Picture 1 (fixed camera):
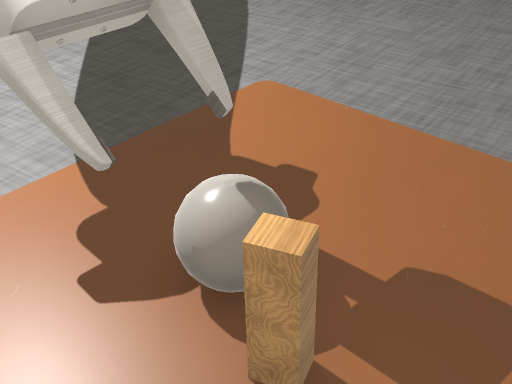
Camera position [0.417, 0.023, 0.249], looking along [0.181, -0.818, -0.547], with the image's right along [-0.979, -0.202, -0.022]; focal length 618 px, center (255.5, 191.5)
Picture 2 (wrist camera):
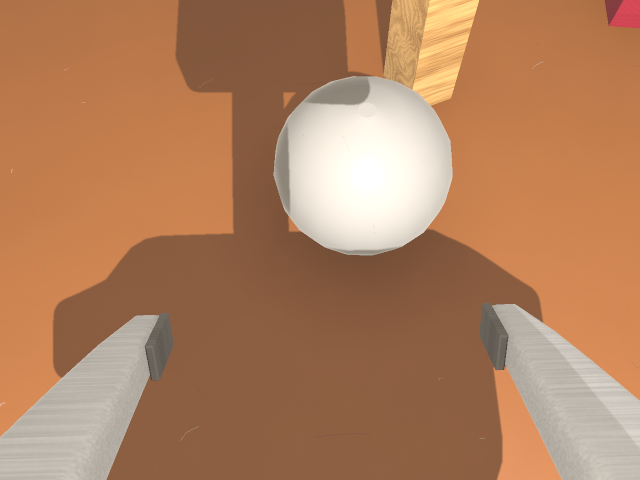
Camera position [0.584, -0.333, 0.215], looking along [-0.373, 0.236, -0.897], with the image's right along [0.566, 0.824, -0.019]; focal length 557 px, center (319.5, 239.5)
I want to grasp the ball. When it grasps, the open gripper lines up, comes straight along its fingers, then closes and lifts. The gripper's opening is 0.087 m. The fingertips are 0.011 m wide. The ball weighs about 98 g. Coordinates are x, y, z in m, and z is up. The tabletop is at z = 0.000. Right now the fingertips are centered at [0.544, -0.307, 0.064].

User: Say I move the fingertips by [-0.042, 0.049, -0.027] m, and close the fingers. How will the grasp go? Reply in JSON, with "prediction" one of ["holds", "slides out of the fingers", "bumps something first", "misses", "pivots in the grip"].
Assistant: {"prediction": "holds"}

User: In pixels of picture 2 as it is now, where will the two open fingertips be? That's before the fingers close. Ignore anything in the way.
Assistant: [254, 189] and [486, 182]

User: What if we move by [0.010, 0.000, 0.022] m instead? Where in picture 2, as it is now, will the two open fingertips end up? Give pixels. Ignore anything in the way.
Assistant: [167, 334] and [531, 323]

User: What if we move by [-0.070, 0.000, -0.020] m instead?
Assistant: [96, 191] and [336, 184]

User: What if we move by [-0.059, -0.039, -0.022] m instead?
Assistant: [7, 275] and [261, 267]

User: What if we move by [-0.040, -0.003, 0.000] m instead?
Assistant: [100, 230] and [383, 221]

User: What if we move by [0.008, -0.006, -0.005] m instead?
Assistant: [169, 369] and [479, 360]

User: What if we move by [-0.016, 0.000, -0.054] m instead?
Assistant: [188, 337] and [417, 330]

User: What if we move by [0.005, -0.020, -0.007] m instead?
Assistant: [123, 390] and [432, 381]

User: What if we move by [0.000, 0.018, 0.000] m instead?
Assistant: [226, 294] and [526, 285]
